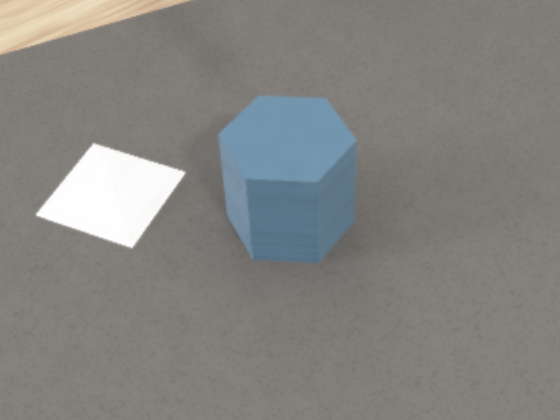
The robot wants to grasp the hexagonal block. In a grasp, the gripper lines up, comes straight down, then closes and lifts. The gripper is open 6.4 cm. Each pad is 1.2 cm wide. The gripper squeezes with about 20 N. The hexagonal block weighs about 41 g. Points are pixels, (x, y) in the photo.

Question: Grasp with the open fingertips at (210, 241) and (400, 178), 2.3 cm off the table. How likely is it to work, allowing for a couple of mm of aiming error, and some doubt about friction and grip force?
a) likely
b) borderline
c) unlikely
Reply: b
